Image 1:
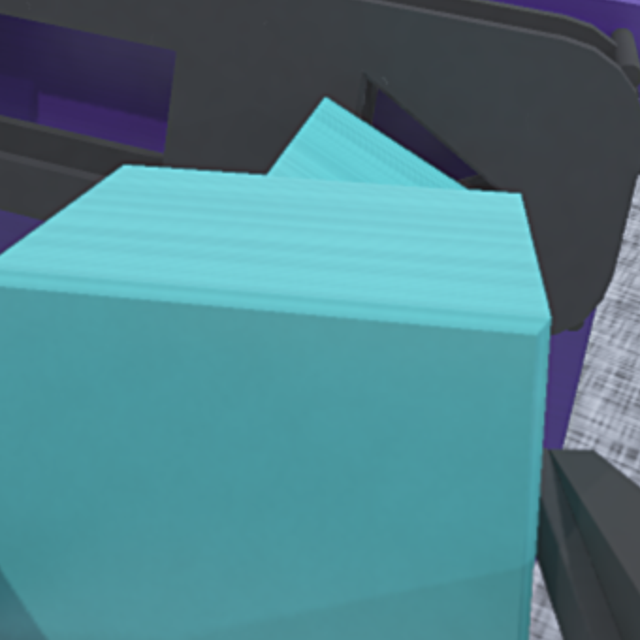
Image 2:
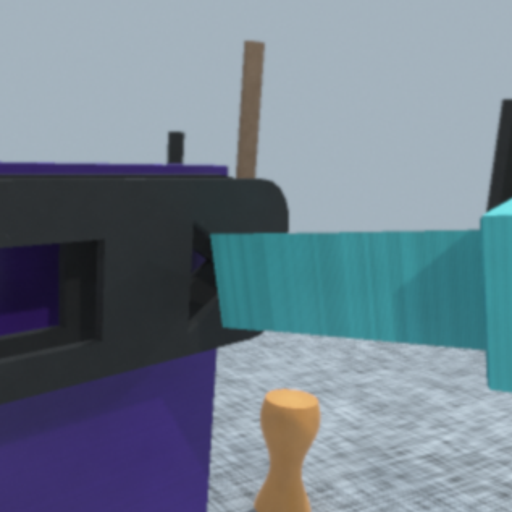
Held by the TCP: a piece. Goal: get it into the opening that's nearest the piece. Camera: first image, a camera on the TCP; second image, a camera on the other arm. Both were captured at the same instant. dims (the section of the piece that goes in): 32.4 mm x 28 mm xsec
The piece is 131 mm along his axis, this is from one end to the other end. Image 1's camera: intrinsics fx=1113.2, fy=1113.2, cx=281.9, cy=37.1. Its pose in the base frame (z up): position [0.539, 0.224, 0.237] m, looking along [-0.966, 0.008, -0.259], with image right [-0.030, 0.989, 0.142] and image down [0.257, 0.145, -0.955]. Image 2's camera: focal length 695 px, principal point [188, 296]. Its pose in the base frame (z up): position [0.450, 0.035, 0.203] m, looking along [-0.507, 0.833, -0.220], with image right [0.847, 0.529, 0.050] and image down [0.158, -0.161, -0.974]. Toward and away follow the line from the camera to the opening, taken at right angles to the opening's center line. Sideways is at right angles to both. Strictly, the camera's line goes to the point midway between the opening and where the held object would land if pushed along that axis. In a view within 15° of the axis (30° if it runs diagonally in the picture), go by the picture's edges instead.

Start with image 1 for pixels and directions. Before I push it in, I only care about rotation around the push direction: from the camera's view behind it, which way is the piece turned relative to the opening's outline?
Counterclockwise
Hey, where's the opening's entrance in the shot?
[403, 178]
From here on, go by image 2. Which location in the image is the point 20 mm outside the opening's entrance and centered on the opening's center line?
[255, 284]
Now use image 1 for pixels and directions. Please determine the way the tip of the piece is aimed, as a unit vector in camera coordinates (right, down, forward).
[0.15, -0.10, 0.98]
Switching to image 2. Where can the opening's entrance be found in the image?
[213, 274]
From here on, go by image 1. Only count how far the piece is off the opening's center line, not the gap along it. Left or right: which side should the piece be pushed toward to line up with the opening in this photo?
right
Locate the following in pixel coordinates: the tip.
[370, 183]
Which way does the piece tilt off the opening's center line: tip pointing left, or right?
left
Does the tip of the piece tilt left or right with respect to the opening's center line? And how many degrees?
left, 2°
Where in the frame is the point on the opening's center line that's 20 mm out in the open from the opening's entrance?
[387, 214]
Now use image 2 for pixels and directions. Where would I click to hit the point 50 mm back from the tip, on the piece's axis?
[365, 278]
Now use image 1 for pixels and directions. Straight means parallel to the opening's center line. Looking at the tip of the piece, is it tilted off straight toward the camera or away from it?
Away
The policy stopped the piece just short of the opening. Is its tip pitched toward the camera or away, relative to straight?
Its tip is pitched away from the camera.
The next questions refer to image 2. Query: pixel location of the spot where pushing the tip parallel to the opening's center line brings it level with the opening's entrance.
[204, 268]
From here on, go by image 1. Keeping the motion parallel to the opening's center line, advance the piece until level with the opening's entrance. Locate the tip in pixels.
[381, 160]
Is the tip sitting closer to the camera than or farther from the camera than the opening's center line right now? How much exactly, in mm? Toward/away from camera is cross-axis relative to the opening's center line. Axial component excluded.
closer, 1.6 mm
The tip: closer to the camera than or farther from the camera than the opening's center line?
closer
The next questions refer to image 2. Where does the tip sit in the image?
[233, 274]
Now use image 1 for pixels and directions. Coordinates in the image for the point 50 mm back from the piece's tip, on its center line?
[345, 260]
